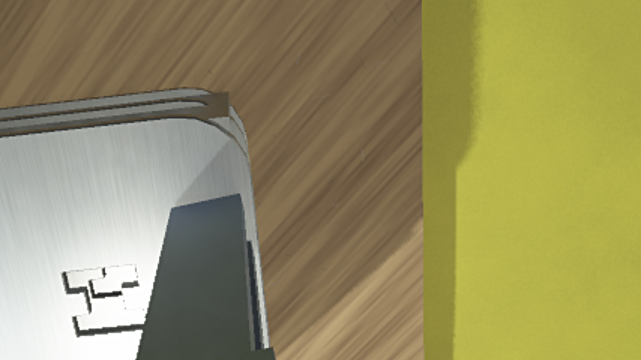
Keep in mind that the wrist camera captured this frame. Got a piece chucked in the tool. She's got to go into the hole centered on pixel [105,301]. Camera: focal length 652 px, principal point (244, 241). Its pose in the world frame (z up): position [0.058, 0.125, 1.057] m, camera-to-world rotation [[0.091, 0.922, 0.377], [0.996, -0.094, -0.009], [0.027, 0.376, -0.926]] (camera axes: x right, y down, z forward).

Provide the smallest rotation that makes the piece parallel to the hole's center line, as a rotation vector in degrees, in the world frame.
[0, 0, 0]

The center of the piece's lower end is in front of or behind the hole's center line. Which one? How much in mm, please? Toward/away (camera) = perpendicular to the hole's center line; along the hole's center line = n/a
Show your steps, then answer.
Tip at (213, 231), hole at (105, 301)
Gap along the axis ≈ 0.1 mm
Pushed straight in, it lands at (213, 231)
Its miss has a component of 91.9 px toward the viewer
Scale that way ≈ 3.92 px/mm
Offset = 91.9 / 3.92 = 23.4 mm
=> In front, 23.4 mm

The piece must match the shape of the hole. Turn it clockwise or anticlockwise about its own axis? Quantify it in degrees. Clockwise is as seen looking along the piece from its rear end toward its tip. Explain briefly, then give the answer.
Across its tip, its midline runs from (182, 238) to (245, 225)
Matched to the hole, that would run from (181, 235) to (245, 228)
So it's rolled about 6° anticlockwise
=> Clockwise, 6°

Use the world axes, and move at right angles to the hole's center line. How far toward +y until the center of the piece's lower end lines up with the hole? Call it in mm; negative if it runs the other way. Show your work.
Move to the right ≈ -20.7 mm, along [0.34, 0.94, 0.00]
Move away from the viewer ≈ 23.5 mm, along [0.94, -0.34, 0.00]
y: -20.7 × 0.94 + 23.5 × -0.34 = -27.4 mm
=> -27.4

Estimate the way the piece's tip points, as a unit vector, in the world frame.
[0.00, 0.00, -1.00]

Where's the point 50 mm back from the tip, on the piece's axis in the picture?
(208, 347)

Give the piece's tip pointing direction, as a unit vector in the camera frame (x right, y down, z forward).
[-0.03, -0.38, 0.93]

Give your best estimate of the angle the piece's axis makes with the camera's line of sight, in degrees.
21°

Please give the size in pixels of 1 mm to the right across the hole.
4.3

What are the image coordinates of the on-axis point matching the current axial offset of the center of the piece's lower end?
(104, 301)

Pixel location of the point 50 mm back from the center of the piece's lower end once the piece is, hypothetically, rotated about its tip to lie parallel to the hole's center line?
(208, 347)

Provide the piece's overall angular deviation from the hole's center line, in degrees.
0°
